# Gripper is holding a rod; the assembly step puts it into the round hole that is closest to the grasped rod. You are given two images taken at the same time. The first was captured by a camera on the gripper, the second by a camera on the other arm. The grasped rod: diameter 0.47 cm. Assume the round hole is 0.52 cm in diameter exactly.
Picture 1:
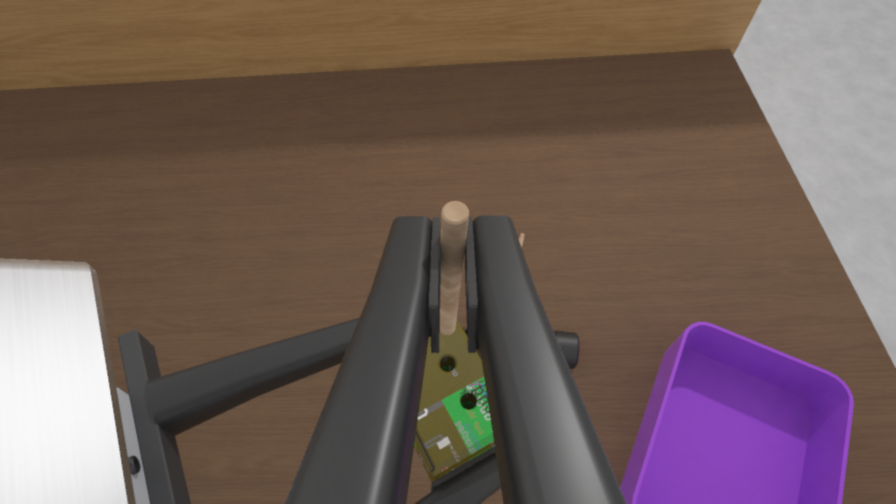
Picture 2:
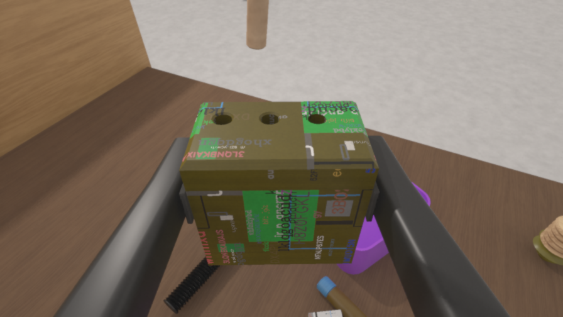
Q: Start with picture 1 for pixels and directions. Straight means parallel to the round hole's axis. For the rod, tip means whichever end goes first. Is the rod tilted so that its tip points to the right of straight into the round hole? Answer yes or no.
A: no

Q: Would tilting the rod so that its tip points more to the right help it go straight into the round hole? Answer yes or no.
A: yes

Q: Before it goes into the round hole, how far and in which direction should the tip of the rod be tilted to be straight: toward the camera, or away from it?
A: 5° toward the camera

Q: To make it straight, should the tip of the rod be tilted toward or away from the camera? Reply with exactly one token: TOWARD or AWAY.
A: TOWARD

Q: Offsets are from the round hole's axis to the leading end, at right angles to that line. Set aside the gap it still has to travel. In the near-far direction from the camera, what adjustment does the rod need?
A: Move it nearer the camera.
